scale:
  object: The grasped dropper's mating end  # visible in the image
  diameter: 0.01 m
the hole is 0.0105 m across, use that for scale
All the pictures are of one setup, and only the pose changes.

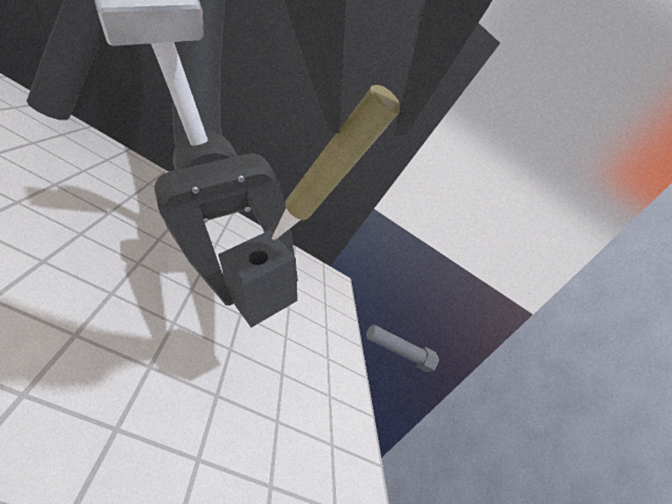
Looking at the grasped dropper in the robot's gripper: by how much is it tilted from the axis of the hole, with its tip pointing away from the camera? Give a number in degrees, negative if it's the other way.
11.5

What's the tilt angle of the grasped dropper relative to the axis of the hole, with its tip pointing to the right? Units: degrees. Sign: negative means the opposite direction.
-28.0

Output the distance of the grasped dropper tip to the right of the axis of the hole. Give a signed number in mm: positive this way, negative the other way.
9

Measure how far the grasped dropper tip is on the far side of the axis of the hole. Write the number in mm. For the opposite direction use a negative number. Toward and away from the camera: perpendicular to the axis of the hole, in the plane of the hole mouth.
3

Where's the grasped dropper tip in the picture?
(273, 238)

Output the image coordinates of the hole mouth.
(258, 257)

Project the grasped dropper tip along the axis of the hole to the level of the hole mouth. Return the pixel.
(274, 251)

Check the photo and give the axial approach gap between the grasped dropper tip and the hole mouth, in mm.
10 mm

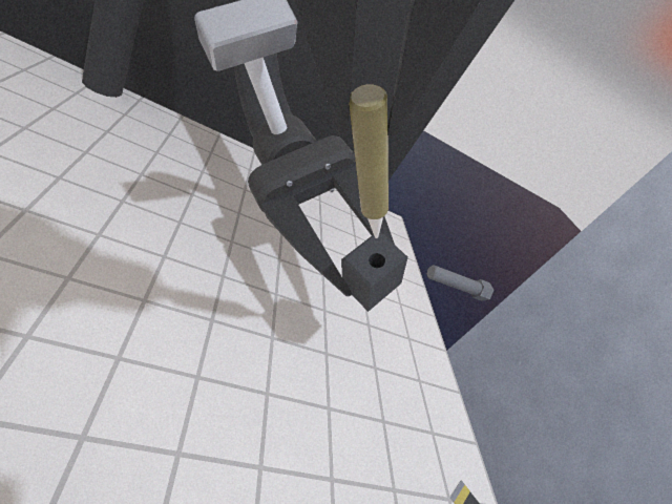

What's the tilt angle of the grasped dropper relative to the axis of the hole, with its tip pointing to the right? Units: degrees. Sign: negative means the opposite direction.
4.6

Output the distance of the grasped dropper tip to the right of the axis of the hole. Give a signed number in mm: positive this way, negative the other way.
-2

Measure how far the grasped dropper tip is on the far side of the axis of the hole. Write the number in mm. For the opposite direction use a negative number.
1

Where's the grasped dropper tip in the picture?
(376, 236)

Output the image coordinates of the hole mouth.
(377, 260)

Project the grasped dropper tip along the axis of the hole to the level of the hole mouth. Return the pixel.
(374, 259)

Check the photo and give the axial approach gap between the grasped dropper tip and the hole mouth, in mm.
27 mm

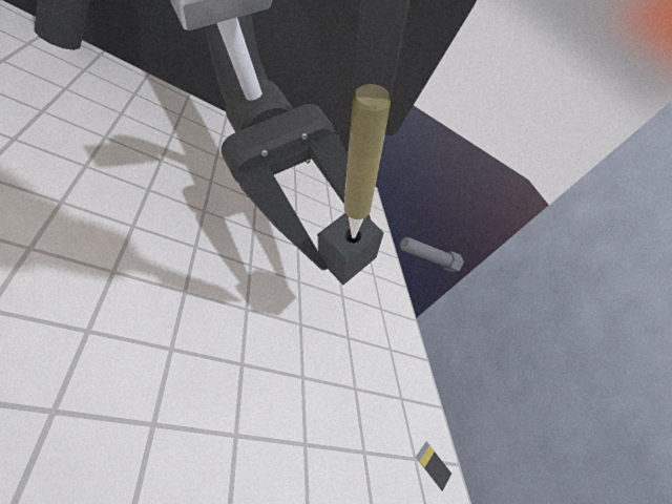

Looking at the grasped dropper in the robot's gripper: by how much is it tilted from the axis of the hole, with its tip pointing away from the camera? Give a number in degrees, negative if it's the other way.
-4.7

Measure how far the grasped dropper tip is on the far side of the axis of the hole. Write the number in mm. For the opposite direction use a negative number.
-11

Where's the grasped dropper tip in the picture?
(353, 236)

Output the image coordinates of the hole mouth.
(353, 235)

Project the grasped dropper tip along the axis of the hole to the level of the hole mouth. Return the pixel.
(351, 251)

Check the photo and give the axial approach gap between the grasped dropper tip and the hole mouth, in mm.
20 mm

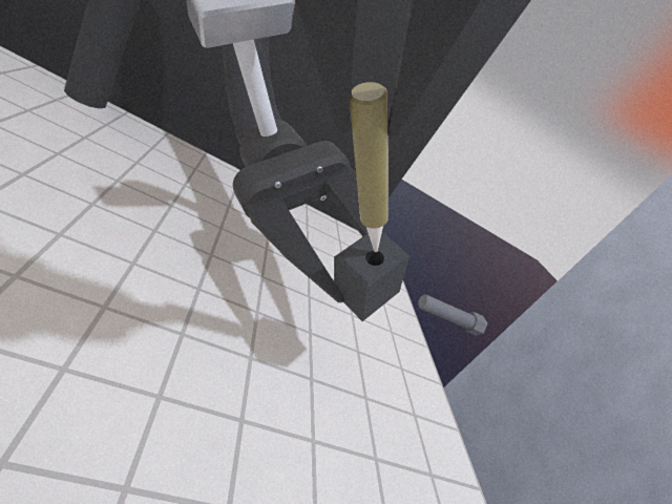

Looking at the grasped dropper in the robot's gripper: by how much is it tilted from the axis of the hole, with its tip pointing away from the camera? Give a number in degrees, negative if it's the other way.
1.3

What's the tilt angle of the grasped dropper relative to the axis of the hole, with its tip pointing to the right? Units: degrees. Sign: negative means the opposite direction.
6.7

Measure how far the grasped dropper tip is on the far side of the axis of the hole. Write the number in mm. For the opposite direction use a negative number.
3

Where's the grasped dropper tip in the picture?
(375, 250)

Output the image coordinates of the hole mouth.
(374, 258)

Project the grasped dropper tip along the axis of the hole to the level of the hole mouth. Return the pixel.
(375, 253)

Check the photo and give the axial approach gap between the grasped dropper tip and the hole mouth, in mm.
3 mm

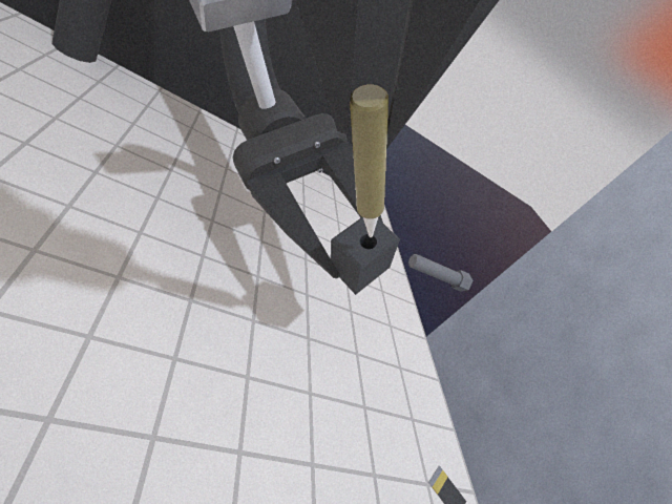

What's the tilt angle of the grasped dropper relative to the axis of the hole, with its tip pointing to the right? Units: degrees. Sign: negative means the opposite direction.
6.6

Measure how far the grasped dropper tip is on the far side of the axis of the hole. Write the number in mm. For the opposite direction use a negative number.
-4

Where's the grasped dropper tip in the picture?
(370, 235)

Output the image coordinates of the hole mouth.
(368, 241)

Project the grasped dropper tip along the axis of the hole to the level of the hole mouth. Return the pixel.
(368, 247)

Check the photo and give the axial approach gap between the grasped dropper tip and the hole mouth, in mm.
14 mm

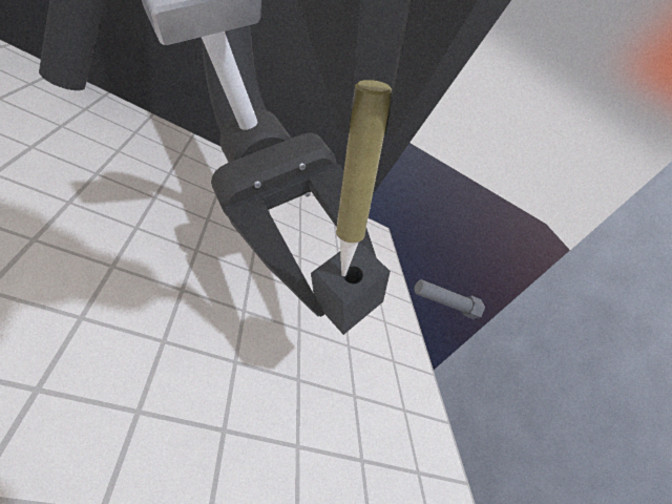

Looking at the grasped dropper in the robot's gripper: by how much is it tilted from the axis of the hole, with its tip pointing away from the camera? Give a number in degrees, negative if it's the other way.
-18.7

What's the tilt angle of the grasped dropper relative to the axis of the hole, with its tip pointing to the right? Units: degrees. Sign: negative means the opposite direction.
-5.6

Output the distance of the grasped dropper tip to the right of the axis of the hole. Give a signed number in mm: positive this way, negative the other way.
-5

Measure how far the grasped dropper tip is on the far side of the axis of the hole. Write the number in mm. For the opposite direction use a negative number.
-1

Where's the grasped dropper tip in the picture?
(343, 274)

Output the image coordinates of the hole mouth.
(353, 274)

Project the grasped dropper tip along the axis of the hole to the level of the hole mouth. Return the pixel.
(343, 275)

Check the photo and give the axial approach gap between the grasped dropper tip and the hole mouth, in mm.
0 mm

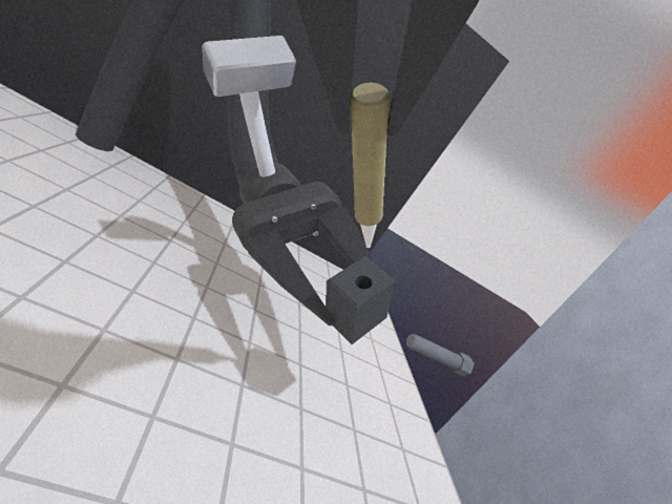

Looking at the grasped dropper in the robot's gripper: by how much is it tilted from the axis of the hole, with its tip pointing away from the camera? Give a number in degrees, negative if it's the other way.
10.4

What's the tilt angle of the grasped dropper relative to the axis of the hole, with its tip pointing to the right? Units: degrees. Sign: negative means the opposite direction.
4.3

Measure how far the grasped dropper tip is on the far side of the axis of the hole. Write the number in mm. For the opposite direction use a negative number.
3

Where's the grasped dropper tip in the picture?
(368, 246)

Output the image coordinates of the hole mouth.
(363, 282)

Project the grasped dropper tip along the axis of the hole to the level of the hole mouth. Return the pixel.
(363, 277)

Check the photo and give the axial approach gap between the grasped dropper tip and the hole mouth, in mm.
27 mm

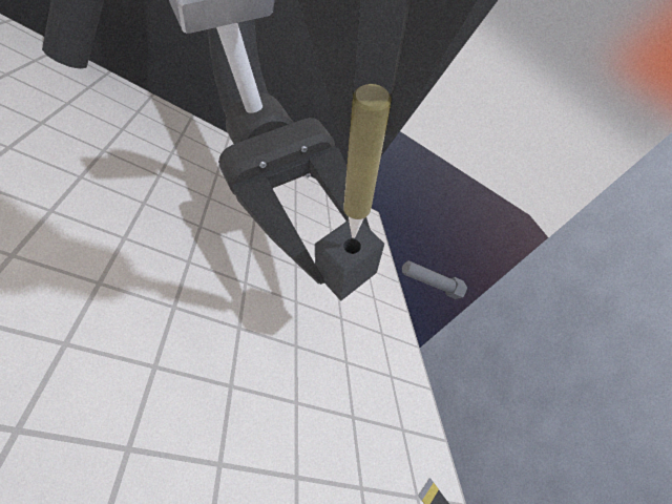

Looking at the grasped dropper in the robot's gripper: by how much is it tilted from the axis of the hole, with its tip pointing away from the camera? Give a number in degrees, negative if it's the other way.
0.0

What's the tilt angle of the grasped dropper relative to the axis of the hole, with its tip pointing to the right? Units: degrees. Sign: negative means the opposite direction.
0.0

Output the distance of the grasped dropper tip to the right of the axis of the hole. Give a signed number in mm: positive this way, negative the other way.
0

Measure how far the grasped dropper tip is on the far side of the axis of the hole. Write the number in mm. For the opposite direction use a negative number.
0

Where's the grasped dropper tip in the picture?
(353, 236)

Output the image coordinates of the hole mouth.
(352, 246)

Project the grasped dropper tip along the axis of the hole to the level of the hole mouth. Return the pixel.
(352, 246)

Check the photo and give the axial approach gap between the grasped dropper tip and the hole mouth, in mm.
11 mm
